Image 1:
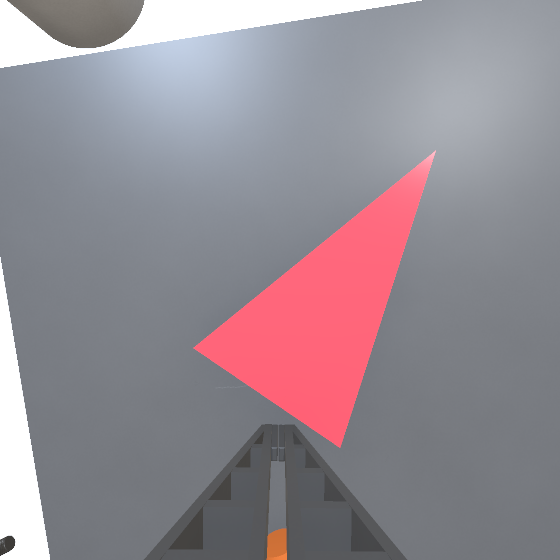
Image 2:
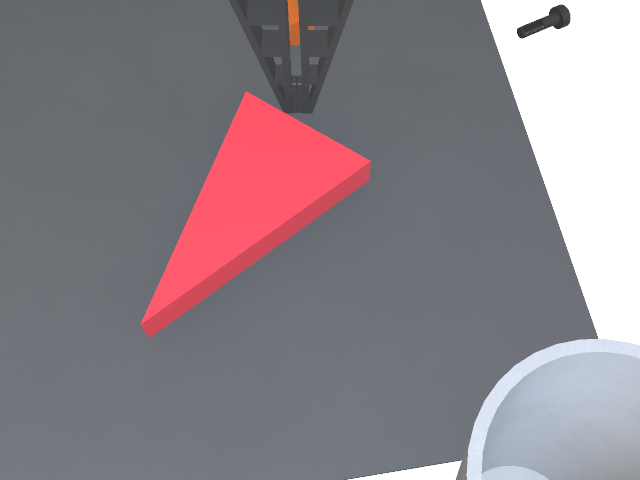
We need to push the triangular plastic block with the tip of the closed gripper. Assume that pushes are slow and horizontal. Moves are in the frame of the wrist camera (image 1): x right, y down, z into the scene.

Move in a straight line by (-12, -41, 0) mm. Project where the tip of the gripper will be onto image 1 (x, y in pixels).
(250, 330)

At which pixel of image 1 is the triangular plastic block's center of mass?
(320, 313)

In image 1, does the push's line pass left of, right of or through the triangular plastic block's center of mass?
Left of it

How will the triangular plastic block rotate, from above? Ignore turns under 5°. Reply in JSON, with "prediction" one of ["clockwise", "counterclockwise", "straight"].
{"prediction": "clockwise"}

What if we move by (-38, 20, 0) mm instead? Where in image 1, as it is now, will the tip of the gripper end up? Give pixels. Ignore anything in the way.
(186, 478)

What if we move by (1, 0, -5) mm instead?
(280, 434)
